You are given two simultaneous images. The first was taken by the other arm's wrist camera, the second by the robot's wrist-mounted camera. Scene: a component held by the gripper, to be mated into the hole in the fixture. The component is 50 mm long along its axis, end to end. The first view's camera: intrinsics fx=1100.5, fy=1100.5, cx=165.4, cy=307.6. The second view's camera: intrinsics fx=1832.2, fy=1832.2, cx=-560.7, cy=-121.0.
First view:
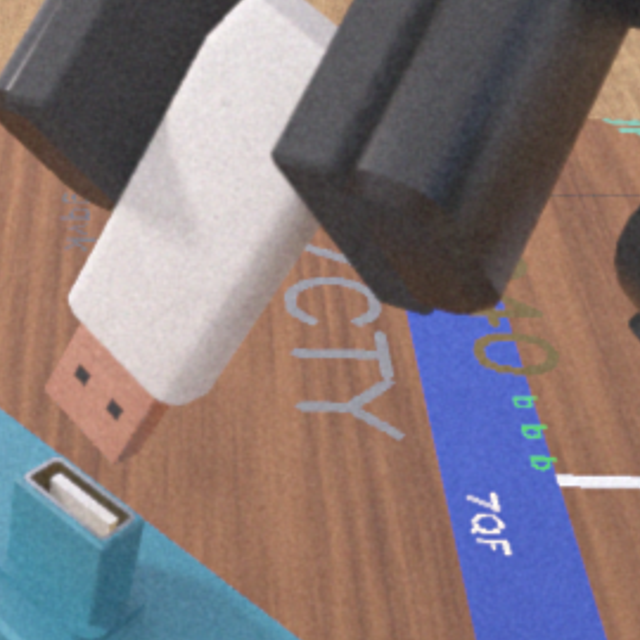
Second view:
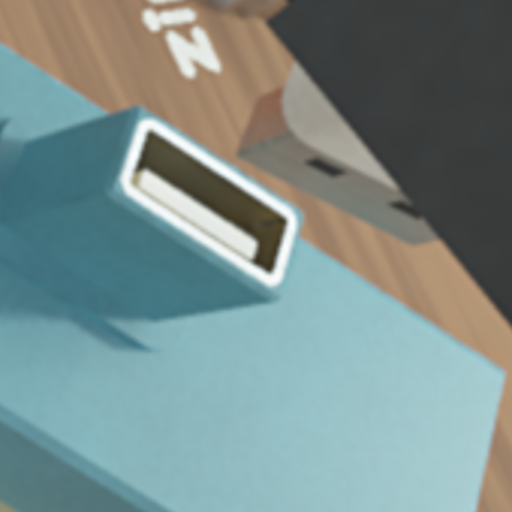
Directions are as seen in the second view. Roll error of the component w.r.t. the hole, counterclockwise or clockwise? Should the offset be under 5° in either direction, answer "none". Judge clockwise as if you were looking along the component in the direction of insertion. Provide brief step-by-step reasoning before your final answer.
Across its tip, its midline runs from x=245, y=126 to x=426, y=217
Matched to the hole, that would run from x=245, y=126 to x=426, y=217
So it's rolled about 0°
Answer: none

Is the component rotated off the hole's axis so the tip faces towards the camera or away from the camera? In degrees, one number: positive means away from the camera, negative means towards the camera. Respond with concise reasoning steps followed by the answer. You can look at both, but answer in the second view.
Tip at x=334, y=171
10 mm back along its center line: x=416, y=142
If it were straight, that would be at x=462, y=139
The difference has a component of 38.0 px towards the camera
At about 12.97 px/mm, that's 38.0 / 12.97 = 2.9 mm
Its rear end leans asin(2.9 / 10) = 17° that way, so its tip points away from the camera
Answer: 17

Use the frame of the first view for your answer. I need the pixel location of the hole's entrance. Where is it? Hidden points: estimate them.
x=79, y=497

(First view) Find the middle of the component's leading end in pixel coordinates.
x=90, y=421

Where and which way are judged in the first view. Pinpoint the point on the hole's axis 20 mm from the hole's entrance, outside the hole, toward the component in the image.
x=99, y=361

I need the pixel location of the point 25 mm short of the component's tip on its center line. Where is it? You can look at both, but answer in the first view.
x=192, y=252

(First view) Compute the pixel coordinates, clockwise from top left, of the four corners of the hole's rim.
x=27, y=477, x=57, y=459, x=131, y=517, x=102, y=537

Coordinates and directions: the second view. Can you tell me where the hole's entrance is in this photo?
x=209, y=201

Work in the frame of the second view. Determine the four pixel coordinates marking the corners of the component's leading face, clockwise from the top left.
x=257, y=95, x=437, y=185, x=414, y=249, x=232, y=157

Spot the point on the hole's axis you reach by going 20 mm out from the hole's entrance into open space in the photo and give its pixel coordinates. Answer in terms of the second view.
x=440, y=145

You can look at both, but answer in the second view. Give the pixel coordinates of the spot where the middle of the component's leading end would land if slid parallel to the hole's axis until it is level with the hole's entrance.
x=209, y=201

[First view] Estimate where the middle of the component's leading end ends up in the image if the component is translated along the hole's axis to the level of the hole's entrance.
x=79, y=497
